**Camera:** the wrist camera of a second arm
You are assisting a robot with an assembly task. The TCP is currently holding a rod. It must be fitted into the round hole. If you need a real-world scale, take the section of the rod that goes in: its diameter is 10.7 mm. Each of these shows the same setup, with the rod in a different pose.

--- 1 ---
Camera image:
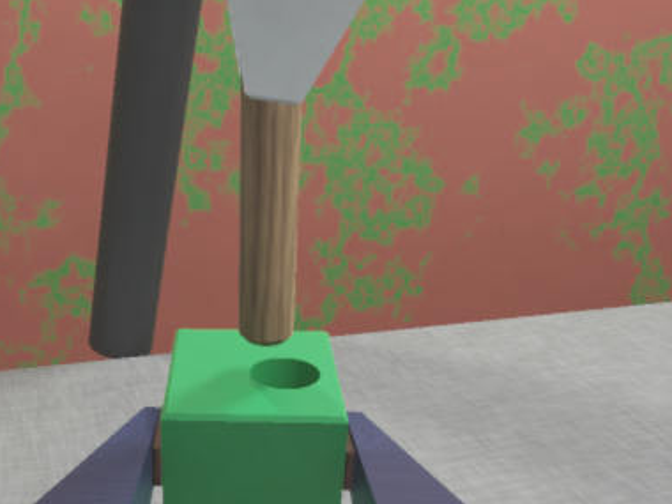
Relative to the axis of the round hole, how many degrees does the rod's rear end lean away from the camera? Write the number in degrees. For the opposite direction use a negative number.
+4

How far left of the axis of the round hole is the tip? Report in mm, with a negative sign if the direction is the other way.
+4.0

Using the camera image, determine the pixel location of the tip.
(265, 339)

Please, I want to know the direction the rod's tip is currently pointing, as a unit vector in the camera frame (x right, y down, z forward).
[-0.01, 0.92, 0.39]

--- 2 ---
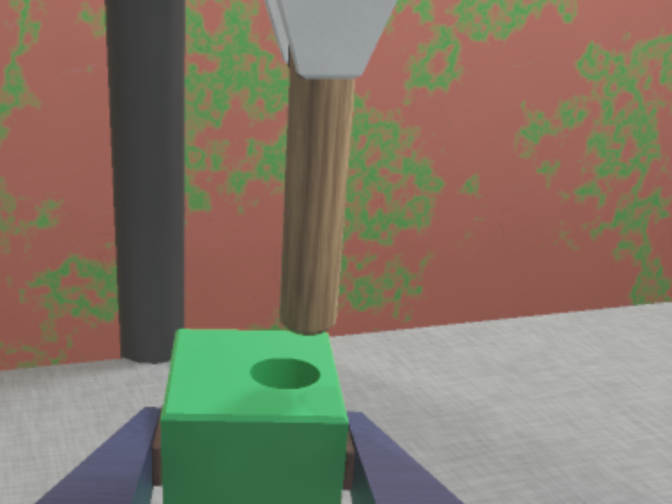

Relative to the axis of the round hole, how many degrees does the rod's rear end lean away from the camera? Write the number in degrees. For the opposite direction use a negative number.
0

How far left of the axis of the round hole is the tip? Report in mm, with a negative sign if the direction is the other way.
-3.7

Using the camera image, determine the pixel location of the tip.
(306, 327)

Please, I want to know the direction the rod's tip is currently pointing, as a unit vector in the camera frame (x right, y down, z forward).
[-0.01, 0.89, 0.46]

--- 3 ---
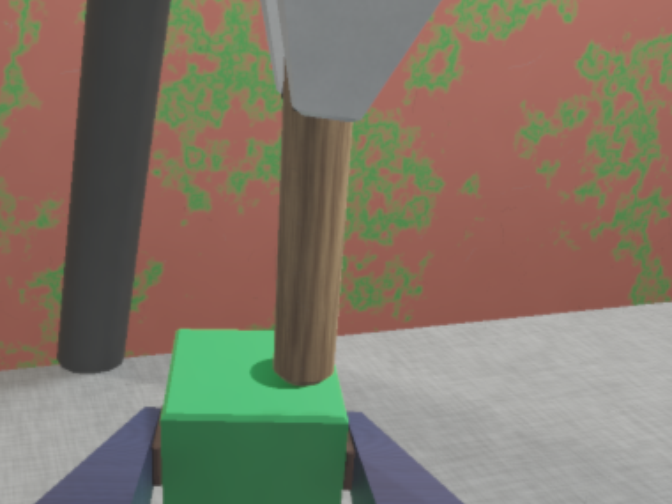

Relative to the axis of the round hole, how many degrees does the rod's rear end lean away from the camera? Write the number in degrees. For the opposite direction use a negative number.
0

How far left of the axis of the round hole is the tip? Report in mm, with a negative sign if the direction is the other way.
-3.4

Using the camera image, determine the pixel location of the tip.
(303, 376)

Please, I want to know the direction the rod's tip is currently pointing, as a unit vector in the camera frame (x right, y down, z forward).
[-0.01, 0.89, 0.46]
